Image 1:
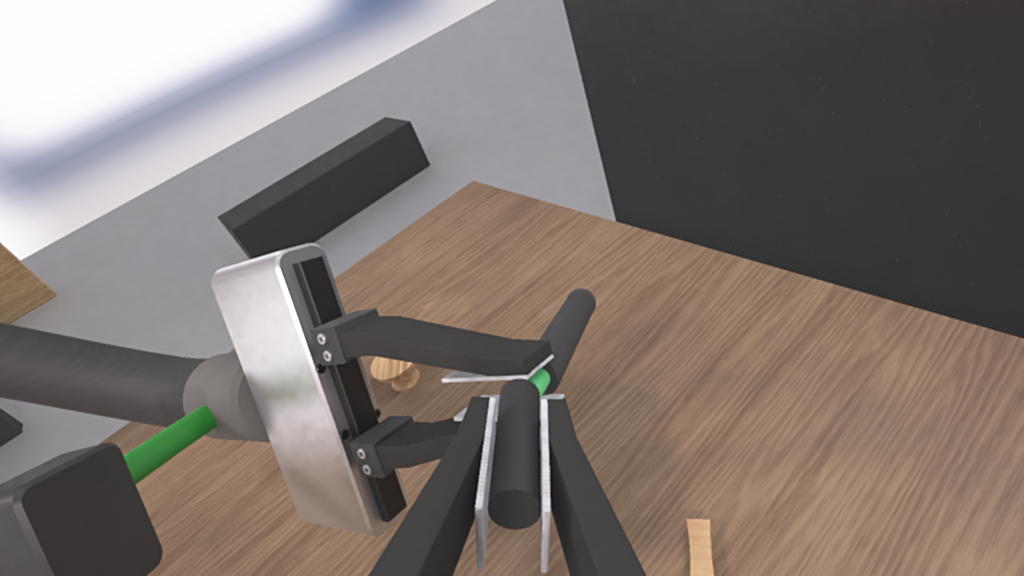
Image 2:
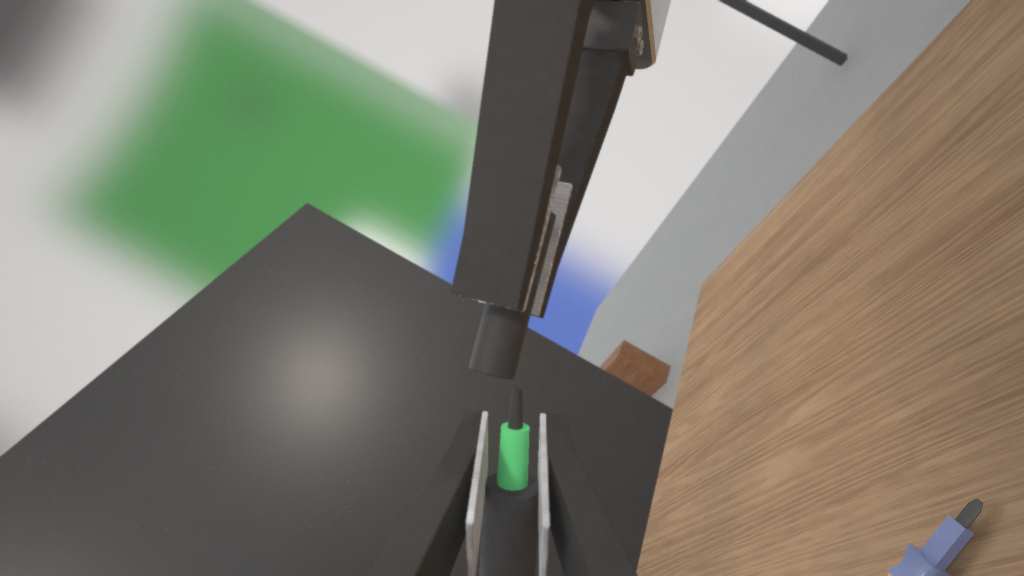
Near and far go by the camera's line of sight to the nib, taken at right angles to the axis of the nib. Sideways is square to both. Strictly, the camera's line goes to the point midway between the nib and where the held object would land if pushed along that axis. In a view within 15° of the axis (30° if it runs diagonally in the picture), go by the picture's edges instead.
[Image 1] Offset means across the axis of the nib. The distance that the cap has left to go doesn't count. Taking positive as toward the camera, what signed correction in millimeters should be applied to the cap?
-7.8 mm
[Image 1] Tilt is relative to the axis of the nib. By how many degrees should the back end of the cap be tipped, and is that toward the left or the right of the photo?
16°, toward the left.
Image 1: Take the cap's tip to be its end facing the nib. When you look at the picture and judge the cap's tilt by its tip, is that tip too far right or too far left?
The tip is too far left.
